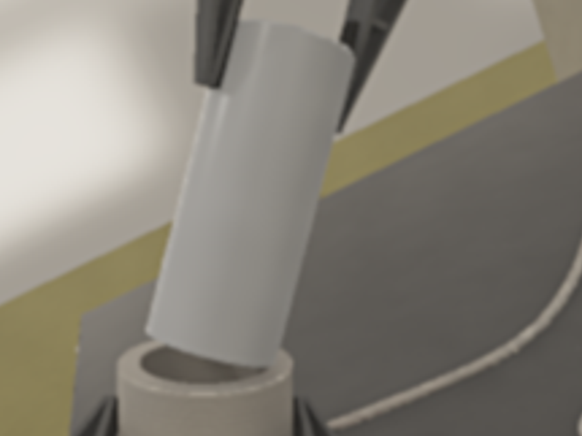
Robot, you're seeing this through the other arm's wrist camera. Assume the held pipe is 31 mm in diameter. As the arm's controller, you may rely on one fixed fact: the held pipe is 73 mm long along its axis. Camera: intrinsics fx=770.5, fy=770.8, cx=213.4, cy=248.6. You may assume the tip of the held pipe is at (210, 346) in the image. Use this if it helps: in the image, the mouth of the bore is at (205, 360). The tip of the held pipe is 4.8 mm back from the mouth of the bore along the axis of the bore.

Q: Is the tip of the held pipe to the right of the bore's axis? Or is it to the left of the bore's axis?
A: Right
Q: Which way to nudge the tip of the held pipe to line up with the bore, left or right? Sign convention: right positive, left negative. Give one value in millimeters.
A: -1.4
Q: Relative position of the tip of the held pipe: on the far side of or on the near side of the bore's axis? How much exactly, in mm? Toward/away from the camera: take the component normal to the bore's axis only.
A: Near side, 3.9 mm
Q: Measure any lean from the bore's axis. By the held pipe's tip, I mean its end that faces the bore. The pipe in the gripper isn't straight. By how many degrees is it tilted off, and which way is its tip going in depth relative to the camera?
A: 9°, tip toward the camera
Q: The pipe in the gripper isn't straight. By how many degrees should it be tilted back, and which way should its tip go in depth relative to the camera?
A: 9°, tip away from the camera
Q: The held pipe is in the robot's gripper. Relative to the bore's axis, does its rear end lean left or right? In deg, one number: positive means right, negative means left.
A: 15
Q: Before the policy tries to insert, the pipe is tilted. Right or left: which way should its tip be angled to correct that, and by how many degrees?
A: Right, 15 degrees
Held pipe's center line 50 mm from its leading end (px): (264, 137)
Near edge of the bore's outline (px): (205, 384)
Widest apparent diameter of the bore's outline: 132 px
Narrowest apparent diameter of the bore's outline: 45 px
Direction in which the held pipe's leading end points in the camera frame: [-0.25, 0.97, 0.04]
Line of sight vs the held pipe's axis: 81 deg
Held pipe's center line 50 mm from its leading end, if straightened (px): (209, 129)
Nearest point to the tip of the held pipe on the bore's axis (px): (204, 341)
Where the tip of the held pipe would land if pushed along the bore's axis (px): (210, 365)
